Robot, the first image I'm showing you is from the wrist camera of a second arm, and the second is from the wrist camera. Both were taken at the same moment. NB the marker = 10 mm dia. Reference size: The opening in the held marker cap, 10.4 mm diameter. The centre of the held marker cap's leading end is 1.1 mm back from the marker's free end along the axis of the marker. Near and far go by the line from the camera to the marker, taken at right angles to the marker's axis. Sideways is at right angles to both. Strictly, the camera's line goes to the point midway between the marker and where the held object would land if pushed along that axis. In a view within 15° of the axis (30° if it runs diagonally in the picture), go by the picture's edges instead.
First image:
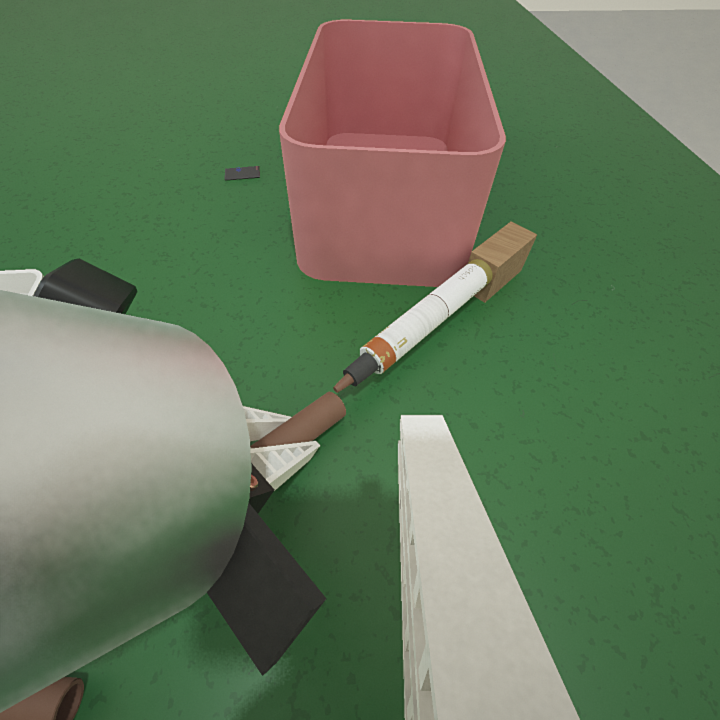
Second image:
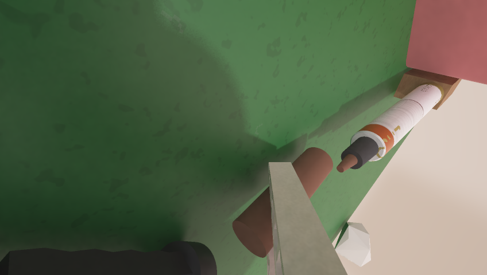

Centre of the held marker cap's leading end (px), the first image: (336, 404)
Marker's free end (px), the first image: (335, 390)
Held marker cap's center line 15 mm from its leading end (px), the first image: (310, 422)
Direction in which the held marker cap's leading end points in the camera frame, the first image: [0.70, -0.47, 0.54]
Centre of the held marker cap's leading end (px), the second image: (317, 160)
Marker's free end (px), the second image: (340, 169)
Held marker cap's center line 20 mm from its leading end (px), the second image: (292, 188)
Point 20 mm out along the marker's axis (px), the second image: (308, 195)
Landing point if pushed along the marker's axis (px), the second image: (319, 159)
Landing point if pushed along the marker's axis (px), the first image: (338, 402)

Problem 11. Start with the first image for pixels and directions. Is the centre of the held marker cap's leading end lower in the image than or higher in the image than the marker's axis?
Lower

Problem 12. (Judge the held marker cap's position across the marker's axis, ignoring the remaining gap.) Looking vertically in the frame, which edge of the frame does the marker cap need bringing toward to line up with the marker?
The top edge

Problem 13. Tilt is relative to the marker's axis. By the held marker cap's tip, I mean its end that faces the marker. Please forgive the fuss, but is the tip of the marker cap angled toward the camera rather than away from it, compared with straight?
No

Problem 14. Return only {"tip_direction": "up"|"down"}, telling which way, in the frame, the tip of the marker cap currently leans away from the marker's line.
{"tip_direction": "down"}

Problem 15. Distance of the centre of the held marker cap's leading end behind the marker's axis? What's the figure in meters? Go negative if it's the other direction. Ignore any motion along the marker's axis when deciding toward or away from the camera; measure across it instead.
+0.0078

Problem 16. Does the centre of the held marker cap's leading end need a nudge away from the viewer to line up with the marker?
No
